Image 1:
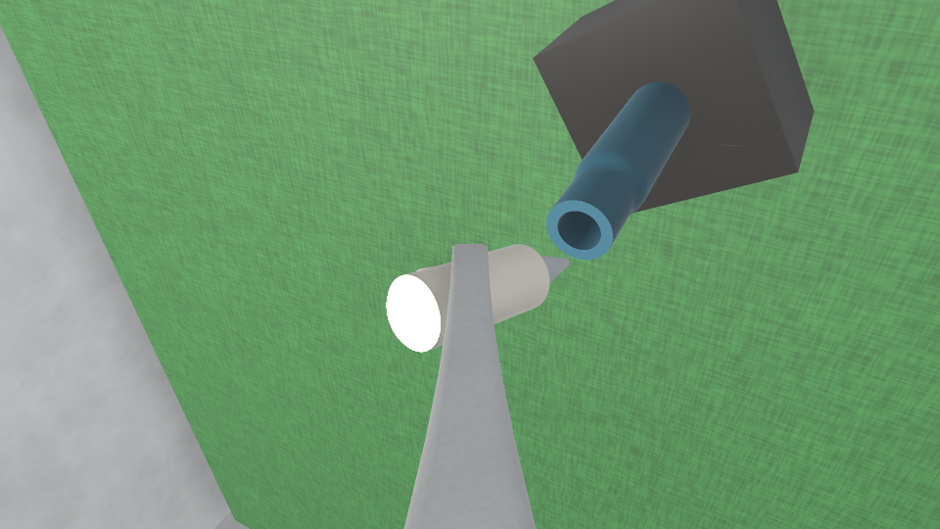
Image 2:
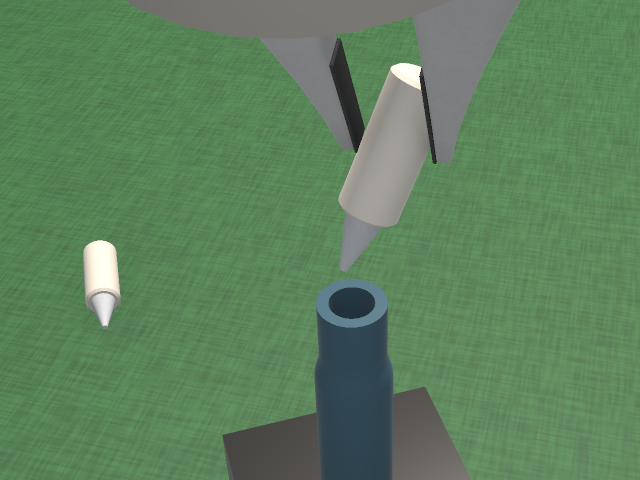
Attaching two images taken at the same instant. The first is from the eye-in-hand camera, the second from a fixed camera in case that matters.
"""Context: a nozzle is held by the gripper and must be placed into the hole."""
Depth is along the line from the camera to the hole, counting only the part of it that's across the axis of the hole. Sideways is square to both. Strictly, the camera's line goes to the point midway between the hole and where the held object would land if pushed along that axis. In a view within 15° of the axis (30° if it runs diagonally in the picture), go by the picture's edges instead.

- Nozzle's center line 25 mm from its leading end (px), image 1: (499, 284)

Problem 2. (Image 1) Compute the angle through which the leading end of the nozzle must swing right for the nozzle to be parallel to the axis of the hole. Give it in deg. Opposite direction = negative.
-22

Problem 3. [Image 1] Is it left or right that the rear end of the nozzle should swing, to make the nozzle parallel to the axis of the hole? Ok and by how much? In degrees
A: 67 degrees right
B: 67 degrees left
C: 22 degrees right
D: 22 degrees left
C
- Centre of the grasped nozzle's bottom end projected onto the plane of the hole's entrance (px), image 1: (582, 237)
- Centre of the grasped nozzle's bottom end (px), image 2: (343, 269)

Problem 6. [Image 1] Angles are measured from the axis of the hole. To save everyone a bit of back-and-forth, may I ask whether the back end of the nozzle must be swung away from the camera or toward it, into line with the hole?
Away

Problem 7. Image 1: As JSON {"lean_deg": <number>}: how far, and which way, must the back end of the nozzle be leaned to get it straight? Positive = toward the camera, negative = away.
{"lean_deg": -11}
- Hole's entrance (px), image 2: (351, 302)

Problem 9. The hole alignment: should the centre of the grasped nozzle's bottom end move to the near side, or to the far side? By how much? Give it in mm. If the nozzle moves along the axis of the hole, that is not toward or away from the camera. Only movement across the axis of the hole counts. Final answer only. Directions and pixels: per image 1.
1.1 mm to the near side

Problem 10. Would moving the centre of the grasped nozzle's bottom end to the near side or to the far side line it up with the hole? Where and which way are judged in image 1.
Near side
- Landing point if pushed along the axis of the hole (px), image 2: (344, 304)
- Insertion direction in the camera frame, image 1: [0.47, -0.56, 0.68]
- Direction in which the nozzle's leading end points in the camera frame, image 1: [0.68, -0.19, 0.71]

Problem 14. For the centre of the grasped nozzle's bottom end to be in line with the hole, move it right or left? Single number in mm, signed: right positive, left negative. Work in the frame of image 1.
-1.6

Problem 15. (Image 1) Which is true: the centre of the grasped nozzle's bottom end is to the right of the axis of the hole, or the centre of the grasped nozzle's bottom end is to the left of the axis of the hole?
Right
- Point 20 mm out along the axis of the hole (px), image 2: (350, 239)
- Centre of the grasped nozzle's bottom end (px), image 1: (565, 262)
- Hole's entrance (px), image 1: (578, 230)
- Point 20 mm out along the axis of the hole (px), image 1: (548, 276)
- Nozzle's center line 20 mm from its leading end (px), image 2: (373, 197)

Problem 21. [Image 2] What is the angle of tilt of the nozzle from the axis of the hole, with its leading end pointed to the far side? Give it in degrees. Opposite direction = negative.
-11
